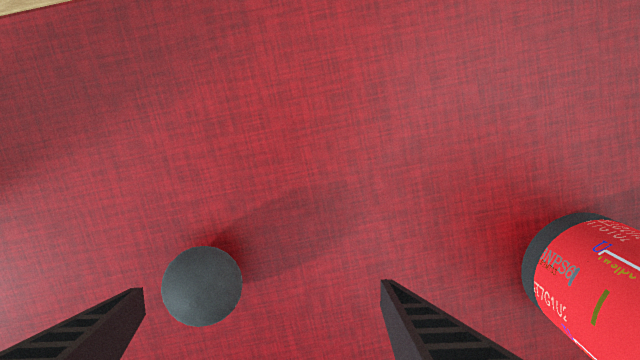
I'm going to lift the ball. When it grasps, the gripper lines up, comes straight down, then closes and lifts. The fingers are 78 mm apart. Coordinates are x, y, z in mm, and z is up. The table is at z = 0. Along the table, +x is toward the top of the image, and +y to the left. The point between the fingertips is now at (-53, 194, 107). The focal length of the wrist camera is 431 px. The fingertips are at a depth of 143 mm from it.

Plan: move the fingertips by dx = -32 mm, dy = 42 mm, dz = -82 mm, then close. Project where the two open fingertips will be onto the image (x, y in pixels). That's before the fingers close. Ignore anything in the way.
(126, 284) and (274, 279)

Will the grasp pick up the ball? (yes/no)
yes

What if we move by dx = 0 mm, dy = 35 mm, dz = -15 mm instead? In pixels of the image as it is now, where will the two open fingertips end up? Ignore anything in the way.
(60, 282) and (277, 275)

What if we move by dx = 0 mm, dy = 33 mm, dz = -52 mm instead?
(111, 246) and (287, 241)

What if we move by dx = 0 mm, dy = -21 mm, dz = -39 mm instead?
(229, 255) and (413, 249)

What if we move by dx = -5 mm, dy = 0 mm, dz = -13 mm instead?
(158, 296) and (373, 289)

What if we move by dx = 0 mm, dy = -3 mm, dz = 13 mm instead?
(139, 321) and (398, 312)

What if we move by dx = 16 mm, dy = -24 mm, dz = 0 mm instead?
(214, 254) and (453, 246)
